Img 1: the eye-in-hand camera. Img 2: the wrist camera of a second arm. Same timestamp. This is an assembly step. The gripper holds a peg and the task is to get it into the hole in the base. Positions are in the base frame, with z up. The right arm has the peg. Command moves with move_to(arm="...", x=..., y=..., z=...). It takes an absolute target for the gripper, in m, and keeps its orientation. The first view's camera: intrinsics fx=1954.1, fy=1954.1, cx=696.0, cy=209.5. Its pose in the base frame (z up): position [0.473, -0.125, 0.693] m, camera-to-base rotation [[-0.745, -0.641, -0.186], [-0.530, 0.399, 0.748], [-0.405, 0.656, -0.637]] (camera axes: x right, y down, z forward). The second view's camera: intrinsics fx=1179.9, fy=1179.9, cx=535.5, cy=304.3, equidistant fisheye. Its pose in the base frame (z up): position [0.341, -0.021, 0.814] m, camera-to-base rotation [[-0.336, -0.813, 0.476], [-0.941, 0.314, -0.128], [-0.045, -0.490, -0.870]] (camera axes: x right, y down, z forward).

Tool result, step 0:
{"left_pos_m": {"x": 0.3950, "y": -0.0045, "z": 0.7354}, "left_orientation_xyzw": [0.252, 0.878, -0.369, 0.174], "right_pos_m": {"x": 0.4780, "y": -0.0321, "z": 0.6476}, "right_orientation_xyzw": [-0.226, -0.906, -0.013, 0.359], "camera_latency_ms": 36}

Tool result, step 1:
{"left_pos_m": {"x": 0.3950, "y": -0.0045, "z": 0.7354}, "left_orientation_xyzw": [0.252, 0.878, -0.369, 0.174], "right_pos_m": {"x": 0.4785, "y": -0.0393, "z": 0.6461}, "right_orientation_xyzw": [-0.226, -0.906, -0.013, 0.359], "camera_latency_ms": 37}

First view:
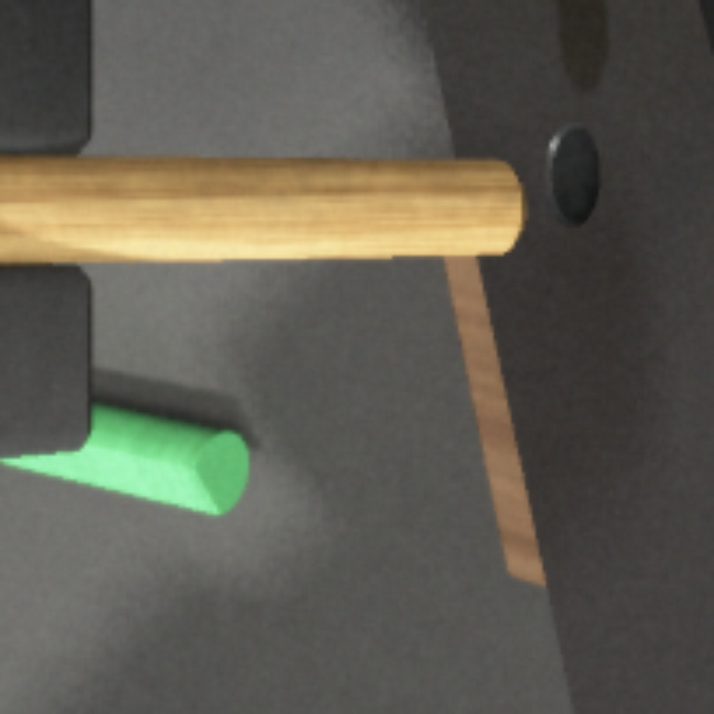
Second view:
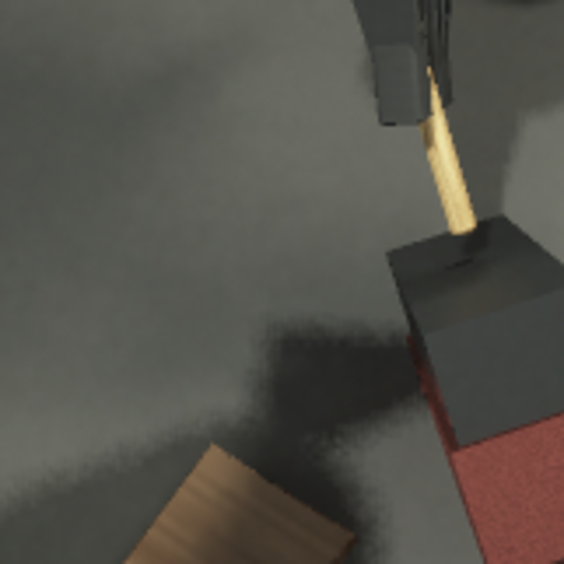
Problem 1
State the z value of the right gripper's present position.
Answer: 0.6461
